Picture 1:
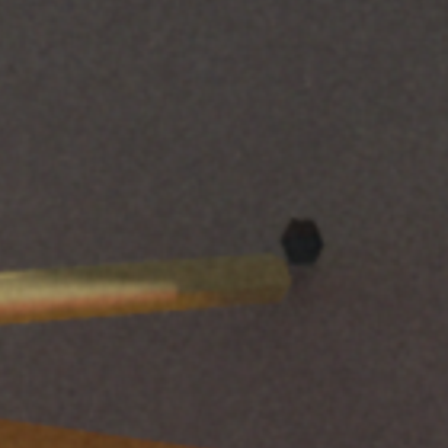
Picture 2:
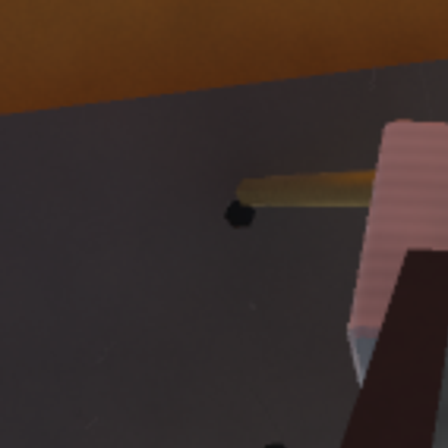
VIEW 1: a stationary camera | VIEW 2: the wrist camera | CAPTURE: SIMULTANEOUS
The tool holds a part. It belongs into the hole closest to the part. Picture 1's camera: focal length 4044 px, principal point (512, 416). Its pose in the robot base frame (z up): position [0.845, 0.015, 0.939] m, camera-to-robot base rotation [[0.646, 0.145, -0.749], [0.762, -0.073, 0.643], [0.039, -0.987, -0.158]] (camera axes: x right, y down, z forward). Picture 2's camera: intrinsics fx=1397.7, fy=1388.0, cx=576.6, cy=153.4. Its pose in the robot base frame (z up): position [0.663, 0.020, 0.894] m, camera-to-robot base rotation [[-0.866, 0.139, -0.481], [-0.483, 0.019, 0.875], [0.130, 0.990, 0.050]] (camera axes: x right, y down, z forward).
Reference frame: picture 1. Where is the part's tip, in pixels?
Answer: (278, 277)
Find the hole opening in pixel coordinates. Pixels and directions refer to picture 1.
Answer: (302, 242)
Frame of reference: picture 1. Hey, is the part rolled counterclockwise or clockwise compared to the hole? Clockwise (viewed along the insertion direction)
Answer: clockwise
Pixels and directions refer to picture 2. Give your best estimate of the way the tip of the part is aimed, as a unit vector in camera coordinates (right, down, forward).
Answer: [-0.50, 0.03, 0.87]
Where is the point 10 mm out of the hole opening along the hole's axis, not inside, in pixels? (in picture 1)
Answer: (221, 254)
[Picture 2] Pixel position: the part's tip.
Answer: (249, 191)
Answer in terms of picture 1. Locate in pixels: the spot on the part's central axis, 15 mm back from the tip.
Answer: (103, 290)
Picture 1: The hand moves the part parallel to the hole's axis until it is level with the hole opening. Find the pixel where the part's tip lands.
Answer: (283, 276)
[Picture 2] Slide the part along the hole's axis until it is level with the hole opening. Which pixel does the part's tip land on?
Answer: (249, 191)
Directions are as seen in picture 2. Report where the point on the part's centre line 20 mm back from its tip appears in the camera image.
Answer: (302, 190)
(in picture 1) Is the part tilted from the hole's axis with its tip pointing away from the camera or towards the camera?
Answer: towards
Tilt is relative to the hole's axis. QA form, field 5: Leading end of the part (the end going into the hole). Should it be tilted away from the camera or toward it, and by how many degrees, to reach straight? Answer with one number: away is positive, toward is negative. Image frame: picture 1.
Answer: 19.4°
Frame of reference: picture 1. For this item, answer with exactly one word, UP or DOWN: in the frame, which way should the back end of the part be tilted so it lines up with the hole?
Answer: DOWN
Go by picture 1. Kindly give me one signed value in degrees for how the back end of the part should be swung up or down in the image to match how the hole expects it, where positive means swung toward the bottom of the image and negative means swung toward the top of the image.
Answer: +3.5°
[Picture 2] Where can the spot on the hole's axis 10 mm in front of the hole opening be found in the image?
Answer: (235, 220)
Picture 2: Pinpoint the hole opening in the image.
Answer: (239, 214)
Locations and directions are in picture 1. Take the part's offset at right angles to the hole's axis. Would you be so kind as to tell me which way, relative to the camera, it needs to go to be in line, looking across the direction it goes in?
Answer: Toward the camera
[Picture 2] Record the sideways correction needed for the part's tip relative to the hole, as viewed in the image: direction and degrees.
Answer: Right, 19.4°
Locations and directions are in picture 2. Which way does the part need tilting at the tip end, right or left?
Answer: Right
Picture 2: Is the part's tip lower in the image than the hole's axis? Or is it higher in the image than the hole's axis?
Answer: higher
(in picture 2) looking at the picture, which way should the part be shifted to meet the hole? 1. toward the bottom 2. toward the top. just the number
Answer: 1
